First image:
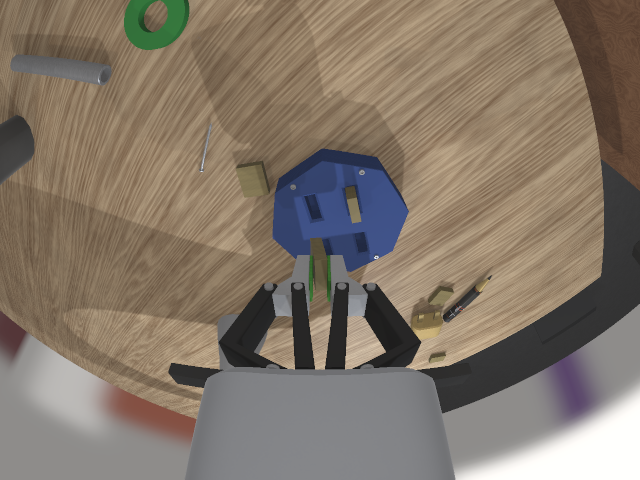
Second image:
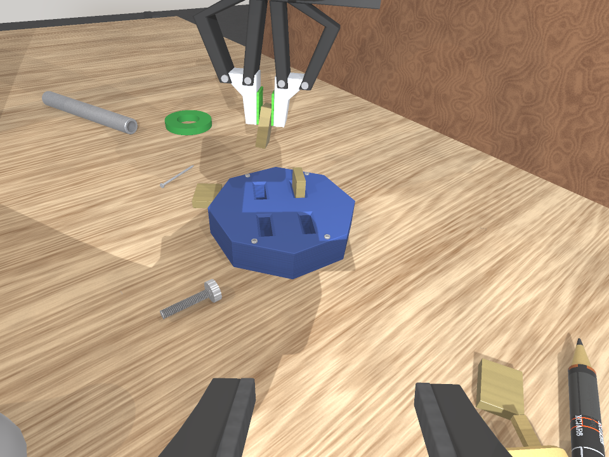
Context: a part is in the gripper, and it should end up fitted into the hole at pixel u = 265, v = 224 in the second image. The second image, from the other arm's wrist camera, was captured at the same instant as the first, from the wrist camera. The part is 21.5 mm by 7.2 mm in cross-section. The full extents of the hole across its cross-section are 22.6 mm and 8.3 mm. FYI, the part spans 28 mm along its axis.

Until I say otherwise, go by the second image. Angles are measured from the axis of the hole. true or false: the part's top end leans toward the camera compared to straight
false

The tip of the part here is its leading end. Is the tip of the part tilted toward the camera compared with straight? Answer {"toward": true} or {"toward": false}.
{"toward": true}

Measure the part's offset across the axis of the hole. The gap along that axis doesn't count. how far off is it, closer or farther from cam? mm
farther, 39.0 mm

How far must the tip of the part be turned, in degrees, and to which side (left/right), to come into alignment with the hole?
9 degrees, right

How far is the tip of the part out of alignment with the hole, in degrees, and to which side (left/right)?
9 degrees, left

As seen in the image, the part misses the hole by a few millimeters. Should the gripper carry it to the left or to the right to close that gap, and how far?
To the right, 2.1 mm

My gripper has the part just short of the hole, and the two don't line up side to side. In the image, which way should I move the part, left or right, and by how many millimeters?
Right, 2.1 mm
